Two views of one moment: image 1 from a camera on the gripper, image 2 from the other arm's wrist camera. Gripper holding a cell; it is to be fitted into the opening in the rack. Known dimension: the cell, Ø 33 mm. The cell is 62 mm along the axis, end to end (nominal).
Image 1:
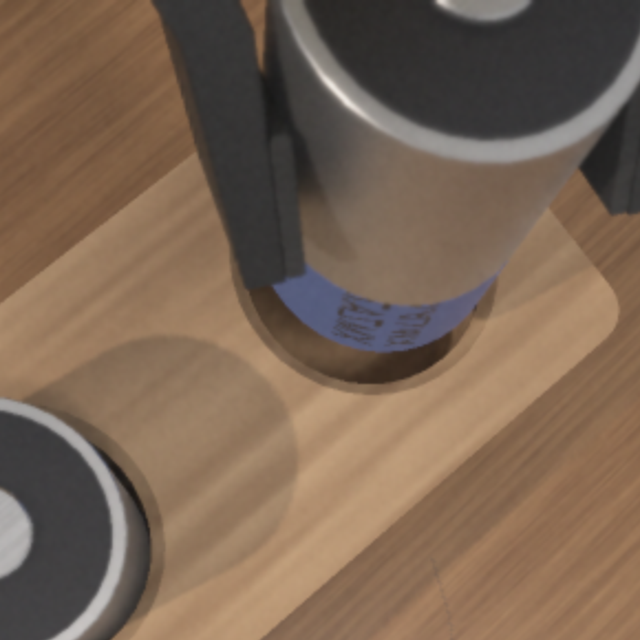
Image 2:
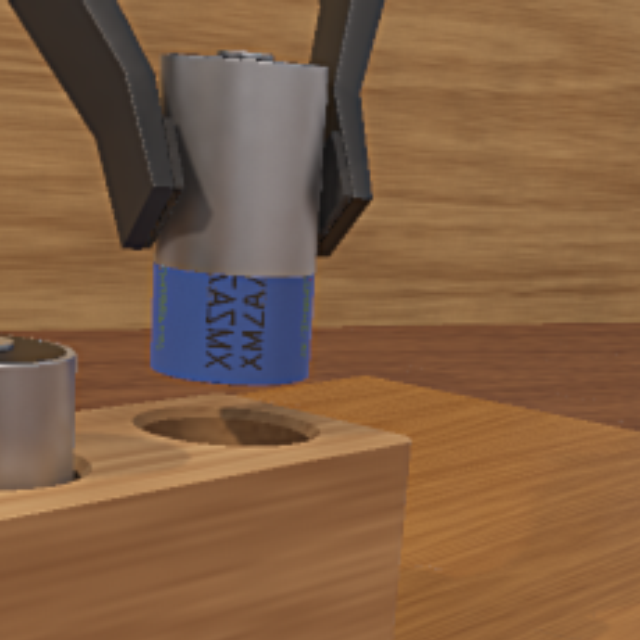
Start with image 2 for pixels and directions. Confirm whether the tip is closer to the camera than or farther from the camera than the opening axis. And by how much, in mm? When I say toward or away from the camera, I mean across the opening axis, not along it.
0.0 mm
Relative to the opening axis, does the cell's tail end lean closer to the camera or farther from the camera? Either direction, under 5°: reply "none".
none
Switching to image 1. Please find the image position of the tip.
(377, 231)
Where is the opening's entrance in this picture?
(367, 259)
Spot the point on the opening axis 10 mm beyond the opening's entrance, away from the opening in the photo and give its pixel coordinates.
(376, 235)
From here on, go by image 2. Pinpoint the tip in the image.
(229, 371)
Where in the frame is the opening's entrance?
(226, 425)
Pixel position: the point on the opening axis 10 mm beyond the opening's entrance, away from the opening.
(229, 378)
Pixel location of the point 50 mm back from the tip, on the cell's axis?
(241, 119)
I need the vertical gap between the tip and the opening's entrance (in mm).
11.4 mm
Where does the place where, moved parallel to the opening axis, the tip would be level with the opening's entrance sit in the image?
(226, 425)
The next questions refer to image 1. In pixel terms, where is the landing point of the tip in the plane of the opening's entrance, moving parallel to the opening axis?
(367, 259)
